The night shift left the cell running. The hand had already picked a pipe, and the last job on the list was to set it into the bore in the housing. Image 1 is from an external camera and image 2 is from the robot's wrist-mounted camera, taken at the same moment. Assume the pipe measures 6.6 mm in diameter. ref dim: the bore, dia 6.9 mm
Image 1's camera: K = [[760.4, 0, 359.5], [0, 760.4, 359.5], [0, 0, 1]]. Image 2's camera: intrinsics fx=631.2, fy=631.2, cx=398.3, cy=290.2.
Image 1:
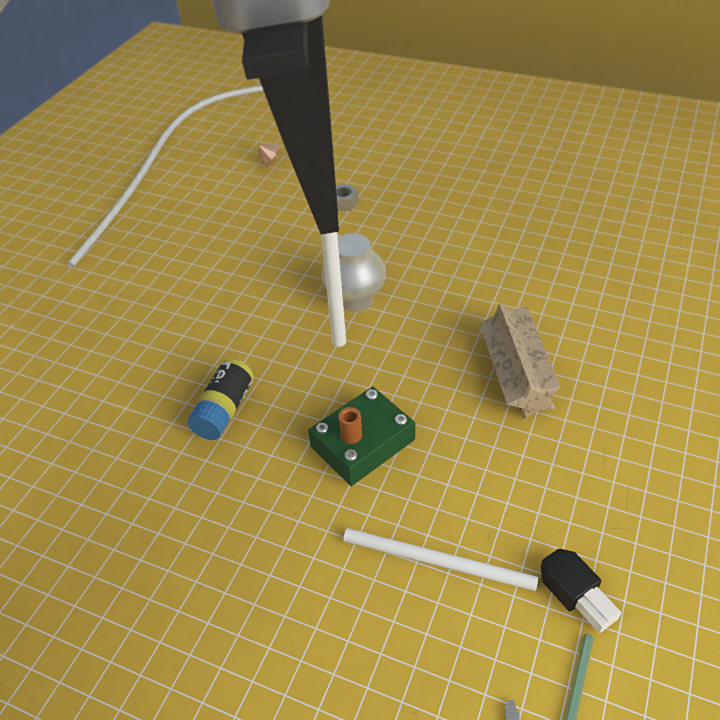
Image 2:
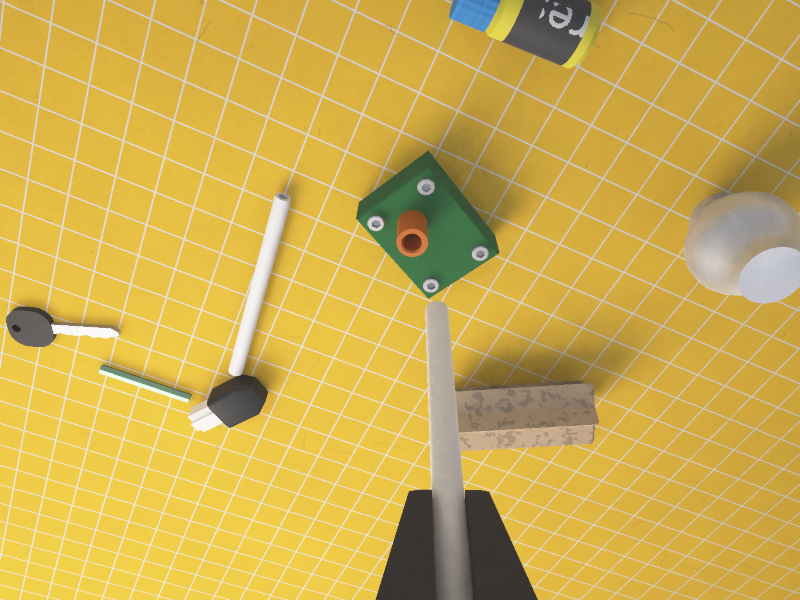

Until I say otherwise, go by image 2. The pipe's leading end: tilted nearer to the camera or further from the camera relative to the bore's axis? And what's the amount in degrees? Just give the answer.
0 deg
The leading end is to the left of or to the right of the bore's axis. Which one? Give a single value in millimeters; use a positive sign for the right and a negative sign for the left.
7.2
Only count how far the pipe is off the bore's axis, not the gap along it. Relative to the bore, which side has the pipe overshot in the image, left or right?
Right
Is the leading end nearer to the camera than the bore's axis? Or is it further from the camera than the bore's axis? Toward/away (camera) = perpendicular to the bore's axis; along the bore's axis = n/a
Nearer
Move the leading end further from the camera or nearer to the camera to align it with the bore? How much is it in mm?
Further, 1.9 mm
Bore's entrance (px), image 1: (349, 415)
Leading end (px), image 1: (339, 341)
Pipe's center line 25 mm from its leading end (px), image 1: (335, 302)
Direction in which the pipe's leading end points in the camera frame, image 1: [0.05, 0.68, 0.73]
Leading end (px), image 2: (436, 310)
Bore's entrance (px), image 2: (412, 243)
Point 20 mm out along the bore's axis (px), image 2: (412, 271)
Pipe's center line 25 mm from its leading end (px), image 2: (439, 363)
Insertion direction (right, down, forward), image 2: [0.02, -0.52, 0.85]
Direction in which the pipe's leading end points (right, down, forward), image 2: [0.02, -0.52, 0.85]
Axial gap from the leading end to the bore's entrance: 46.8 mm
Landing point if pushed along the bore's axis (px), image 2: (432, 237)
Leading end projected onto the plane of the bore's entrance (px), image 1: (345, 405)
